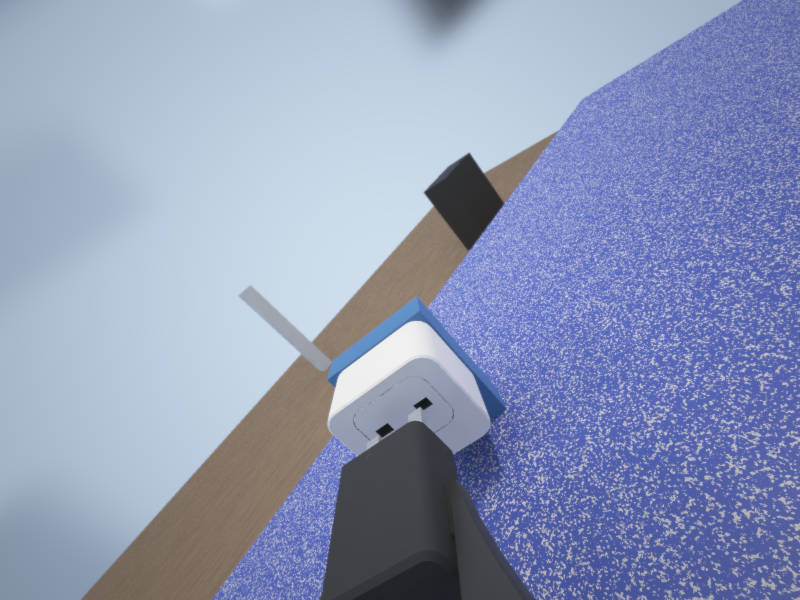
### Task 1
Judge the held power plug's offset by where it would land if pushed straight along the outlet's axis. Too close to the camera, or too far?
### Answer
Too close.
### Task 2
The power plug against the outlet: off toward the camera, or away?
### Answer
toward the camera
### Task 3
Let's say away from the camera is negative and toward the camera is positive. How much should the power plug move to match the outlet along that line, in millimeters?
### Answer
-5 mm
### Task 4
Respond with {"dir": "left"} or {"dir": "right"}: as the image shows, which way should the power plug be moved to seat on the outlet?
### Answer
{"dir": "right"}
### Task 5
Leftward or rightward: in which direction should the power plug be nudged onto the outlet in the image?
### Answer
Rightward
